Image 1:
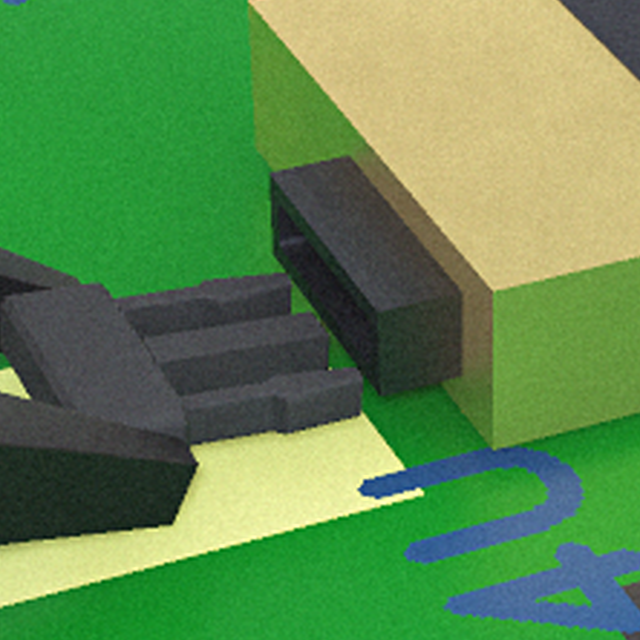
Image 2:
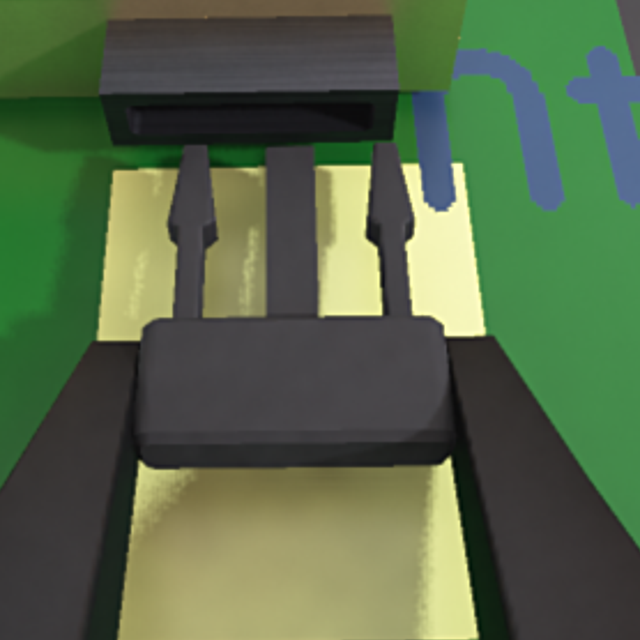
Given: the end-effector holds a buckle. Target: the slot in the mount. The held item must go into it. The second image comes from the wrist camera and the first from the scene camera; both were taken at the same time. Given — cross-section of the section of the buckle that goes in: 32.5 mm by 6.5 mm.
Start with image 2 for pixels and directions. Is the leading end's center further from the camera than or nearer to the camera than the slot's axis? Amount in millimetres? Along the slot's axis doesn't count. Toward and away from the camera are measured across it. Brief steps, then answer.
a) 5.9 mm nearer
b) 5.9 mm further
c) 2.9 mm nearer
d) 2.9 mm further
Image 2: leading end at [290, 157], slot at [250, 118]
Image 1: leading end at [321, 342], slot at [323, 282]
Let g be the gap along the axis, d the offset away from image 2's camera, and s the offset to the right in image 2
s ≈ 5.4 mm
In image 2 it looks 5.3 mm out along the axis: 0.85 g + 0.52 d - 0.01 s = 5.3
In image 1 it looks 8.0 mm across the axis (down is positive): 0.82 d + 0.58 s = 8.0
Solving: g = 2.7 mm, d = 5.9 mm
=> b
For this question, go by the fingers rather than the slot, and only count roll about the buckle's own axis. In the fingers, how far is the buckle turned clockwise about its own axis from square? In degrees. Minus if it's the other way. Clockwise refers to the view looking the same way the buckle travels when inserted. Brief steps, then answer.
Across its leading end, its midline runs from [185, 158] to [395, 155]
Square in the fingers, that would run from [185, 158] to [395, 155]
So it's rolled about 0°
=> 0
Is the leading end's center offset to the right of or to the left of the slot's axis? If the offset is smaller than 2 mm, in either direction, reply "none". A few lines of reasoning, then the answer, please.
Leading end at [290, 157], slot at [250, 118]
Gap along the axis ≈ 2.6 mm
Pushed straight in, it lands at [290, 140]
Its miss has a component of 39.1 px to the right
Scale that way ≈ 7.22 px/mm
Offset = 39.1 / 7.22 = 5.4 mm
=> right
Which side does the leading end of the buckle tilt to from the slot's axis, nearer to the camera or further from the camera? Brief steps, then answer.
If it were straight, the buckle would be seen about 61° from end-on
It's seen about 56° from end-on
Its tail end leans 61 - 56 = 5° nearer to the camera, so its leading end points further from the camera
=> further
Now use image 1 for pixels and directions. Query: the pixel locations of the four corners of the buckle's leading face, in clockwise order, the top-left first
[283, 270], [363, 377], [361, 418], [282, 310]
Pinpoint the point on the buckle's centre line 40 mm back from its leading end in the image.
[39, 389]
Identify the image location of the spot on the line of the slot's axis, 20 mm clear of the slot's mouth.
[185, 314]
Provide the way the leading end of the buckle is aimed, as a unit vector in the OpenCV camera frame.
[0.89, -0.19, 0.41]
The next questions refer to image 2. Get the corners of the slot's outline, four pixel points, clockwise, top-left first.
[124, 105], [375, 101], [372, 131], [131, 134]
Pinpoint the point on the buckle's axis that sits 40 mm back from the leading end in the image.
[294, 454]
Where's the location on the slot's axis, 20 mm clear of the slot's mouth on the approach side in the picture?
[249, 257]
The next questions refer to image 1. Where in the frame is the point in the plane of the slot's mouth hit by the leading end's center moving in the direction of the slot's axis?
[339, 338]
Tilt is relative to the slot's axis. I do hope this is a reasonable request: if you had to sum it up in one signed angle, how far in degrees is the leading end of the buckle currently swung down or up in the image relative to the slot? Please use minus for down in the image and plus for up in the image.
-4°
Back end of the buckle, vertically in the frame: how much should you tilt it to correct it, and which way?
4°, down
